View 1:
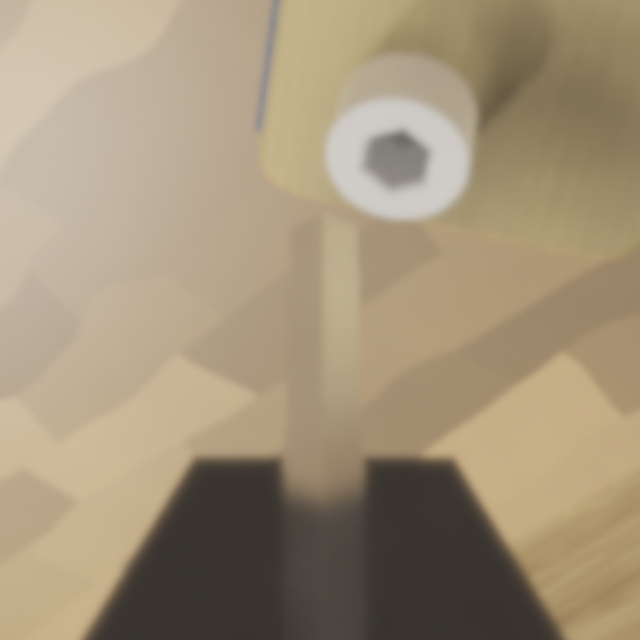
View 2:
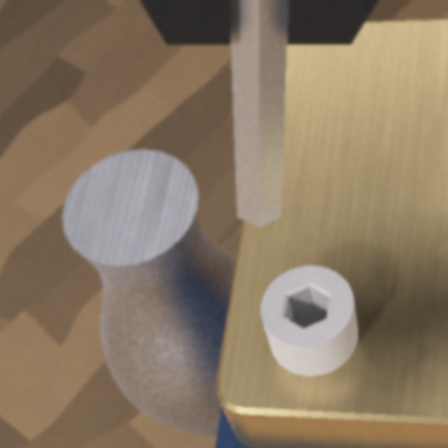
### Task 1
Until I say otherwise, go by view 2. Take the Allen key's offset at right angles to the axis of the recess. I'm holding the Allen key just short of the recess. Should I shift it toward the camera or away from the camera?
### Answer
I should shift it toward the camera.
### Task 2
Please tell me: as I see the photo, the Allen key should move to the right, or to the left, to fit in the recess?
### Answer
To the right
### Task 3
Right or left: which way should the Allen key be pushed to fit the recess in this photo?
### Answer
It should be pushed to the right.
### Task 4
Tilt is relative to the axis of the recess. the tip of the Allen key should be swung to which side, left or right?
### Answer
right
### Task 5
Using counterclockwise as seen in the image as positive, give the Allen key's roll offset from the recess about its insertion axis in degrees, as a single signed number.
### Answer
7.8
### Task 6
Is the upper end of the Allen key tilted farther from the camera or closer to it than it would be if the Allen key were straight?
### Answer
closer
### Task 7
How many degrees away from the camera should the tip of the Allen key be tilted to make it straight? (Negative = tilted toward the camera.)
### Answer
-4.2°
